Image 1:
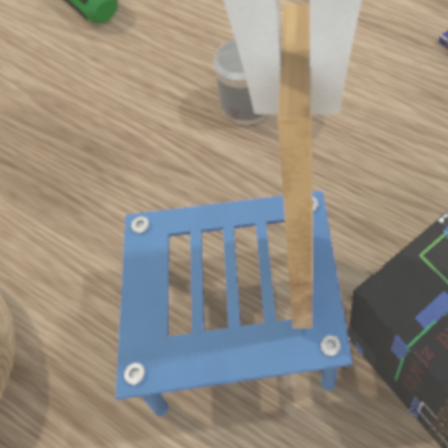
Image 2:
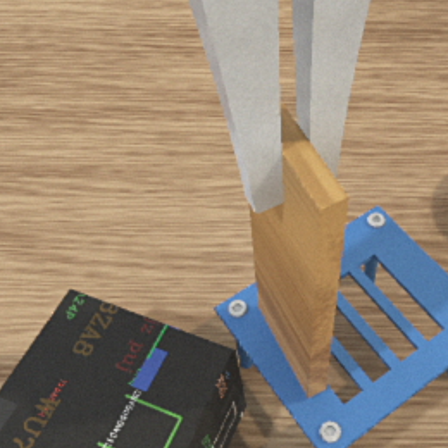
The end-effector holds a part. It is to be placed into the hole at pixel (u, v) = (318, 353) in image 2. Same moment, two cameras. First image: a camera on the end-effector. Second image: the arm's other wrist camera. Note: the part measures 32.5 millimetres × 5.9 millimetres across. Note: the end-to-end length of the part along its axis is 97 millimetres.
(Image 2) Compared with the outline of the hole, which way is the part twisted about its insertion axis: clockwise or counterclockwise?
It's twisted clockwise.

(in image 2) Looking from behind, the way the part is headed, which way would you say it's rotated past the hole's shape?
Clockwise.

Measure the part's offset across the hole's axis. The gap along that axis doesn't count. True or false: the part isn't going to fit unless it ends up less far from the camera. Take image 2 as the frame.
True

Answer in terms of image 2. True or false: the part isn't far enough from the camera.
False

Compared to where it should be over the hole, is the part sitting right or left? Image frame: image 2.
left

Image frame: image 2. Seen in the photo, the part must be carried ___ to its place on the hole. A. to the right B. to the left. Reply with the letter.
A

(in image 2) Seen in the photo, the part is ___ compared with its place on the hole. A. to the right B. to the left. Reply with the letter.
B

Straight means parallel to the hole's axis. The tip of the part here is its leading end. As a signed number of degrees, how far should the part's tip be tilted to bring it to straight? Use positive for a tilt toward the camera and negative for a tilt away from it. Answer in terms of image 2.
+3°

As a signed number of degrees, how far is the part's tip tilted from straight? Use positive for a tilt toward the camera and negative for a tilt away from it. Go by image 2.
-3°

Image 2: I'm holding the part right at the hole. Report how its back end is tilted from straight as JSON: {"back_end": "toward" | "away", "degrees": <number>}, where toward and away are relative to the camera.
{"back_end": "toward", "degrees": 3}
